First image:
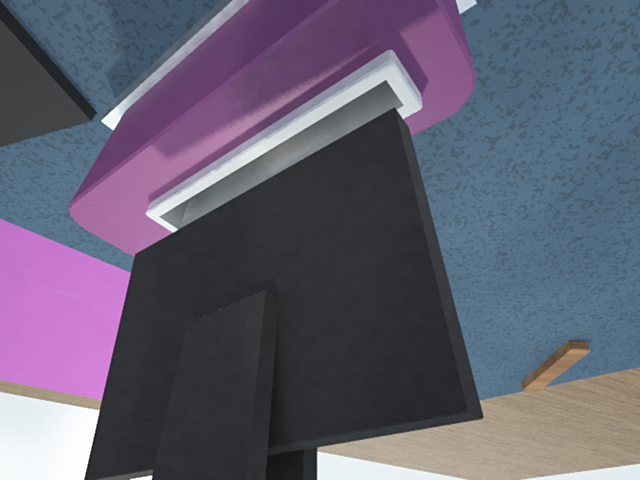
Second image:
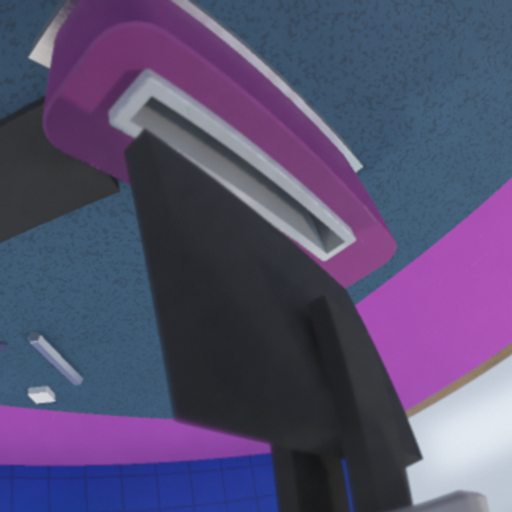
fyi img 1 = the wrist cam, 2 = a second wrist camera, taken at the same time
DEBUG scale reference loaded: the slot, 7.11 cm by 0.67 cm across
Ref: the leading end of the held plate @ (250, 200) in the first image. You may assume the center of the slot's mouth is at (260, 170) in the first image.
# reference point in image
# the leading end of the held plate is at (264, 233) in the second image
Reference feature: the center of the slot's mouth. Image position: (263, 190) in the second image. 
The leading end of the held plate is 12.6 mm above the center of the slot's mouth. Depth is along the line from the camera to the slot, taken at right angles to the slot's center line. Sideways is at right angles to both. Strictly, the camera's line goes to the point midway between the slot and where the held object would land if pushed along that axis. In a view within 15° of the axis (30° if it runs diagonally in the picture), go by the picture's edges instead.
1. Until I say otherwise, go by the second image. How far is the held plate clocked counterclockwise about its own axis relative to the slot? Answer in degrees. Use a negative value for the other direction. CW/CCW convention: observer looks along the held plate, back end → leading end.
-2
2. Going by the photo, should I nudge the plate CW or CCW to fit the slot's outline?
Nudge it 2° CCW.
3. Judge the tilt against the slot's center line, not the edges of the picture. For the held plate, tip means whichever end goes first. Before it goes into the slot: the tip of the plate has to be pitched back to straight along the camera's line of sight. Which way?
Toward the lens
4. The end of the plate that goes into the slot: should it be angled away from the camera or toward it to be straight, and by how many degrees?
Toward the camera, 7°
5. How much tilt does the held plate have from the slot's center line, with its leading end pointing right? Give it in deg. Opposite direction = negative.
-5
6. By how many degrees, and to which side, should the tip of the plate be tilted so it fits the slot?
5° to the right
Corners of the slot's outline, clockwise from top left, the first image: (158, 216), (386, 79), (404, 105), (178, 229)
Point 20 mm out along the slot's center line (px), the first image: (244, 238)
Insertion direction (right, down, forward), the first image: [0.08, -0.79, 0.61]
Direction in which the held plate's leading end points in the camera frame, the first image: [-0.05, -0.82, 0.56]
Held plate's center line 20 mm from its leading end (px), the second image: (298, 305)
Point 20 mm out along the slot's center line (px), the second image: (290, 258)
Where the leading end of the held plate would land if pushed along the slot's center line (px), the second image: (248, 192)
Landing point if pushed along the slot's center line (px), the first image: (260, 159)
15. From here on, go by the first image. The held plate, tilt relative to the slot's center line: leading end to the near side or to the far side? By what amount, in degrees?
1° to the near side
